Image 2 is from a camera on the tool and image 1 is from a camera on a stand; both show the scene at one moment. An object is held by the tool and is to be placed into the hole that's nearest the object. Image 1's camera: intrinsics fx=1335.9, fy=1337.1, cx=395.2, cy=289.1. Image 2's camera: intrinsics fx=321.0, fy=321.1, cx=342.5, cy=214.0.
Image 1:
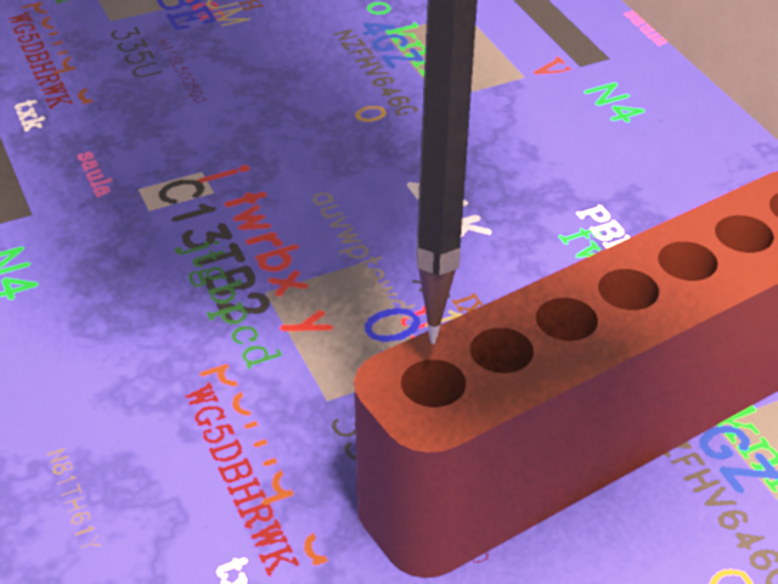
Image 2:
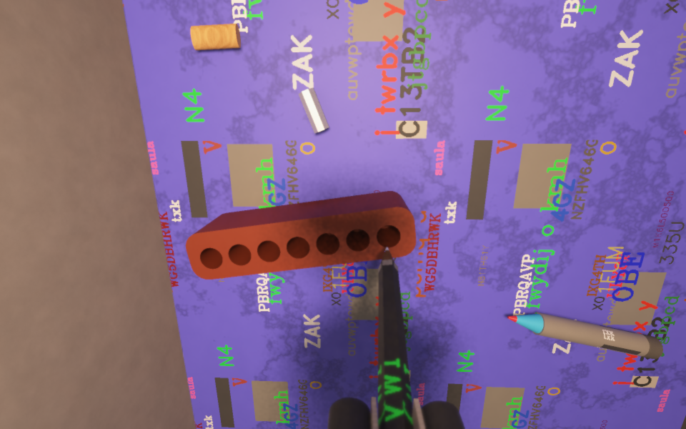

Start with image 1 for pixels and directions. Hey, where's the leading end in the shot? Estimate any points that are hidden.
x=432, y=342
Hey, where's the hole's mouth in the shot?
x=433, y=382
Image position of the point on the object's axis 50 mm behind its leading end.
x=444, y=138
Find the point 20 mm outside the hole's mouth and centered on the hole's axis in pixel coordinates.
x=435, y=316
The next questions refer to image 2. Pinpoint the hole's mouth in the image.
x=388, y=236
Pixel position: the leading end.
x=387, y=247
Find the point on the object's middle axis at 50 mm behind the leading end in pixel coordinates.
x=389, y=301
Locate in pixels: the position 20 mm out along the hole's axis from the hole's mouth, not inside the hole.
x=392, y=249
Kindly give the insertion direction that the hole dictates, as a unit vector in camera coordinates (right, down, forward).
[0.04, -0.28, 0.96]
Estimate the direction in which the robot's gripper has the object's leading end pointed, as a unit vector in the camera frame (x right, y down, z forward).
[0.10, -0.36, 0.93]
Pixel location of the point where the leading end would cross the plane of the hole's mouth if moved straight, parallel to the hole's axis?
x=385, y=242
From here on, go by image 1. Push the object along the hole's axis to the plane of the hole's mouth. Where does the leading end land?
x=432, y=368
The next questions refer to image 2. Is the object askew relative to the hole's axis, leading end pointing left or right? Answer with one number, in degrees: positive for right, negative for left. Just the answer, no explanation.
+5
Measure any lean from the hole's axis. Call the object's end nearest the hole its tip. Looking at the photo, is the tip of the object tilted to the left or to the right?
To the right.
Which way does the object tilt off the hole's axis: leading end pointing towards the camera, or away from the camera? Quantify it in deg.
towards, 4°
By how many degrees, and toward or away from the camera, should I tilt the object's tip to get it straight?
4 degrees, away from the camera.
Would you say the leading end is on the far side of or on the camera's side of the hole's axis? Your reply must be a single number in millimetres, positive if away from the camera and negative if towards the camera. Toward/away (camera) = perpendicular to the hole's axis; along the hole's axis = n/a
+3.3
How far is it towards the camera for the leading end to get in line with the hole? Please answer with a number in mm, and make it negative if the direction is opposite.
+3.3
